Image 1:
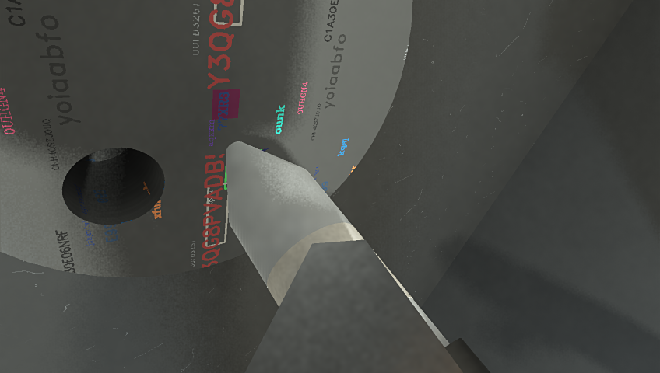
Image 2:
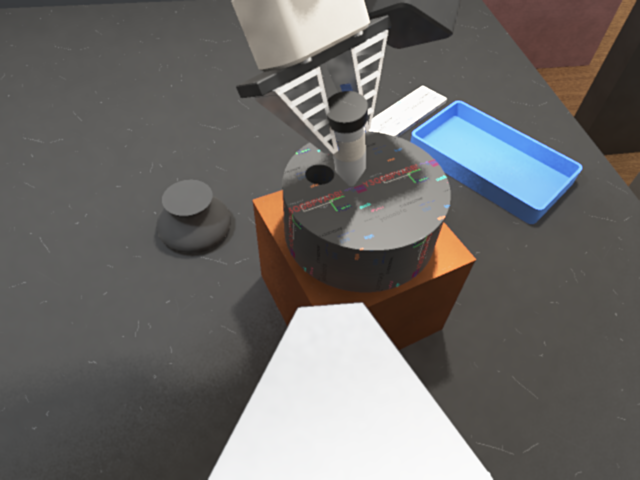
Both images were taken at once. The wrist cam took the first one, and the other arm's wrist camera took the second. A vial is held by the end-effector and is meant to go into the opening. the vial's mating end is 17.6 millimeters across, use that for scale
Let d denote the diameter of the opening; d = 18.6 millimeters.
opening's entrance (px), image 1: [117, 187]
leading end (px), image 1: [235, 149]
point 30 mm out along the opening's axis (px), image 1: [155, 292]
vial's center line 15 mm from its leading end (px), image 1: [270, 198]
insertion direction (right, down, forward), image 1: [-0.55, -0.54, 0.64]
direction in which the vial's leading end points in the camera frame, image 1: [-0.56, -0.66, 0.50]
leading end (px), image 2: [351, 183]
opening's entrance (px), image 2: [319, 174]
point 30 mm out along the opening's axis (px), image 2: [321, 136]
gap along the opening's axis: 7.3 mm
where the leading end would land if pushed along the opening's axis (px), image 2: [350, 191]
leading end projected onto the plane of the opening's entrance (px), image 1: [222, 134]

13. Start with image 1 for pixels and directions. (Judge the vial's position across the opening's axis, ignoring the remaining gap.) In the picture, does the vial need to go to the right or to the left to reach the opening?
It needs to go to the left.

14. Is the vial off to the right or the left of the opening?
It's off to the right.

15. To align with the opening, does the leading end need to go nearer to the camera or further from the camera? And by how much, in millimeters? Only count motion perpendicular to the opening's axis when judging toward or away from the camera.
0.4 mm further

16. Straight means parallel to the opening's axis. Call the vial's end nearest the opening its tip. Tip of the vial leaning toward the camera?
Yes

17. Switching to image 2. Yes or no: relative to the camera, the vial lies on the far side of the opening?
No
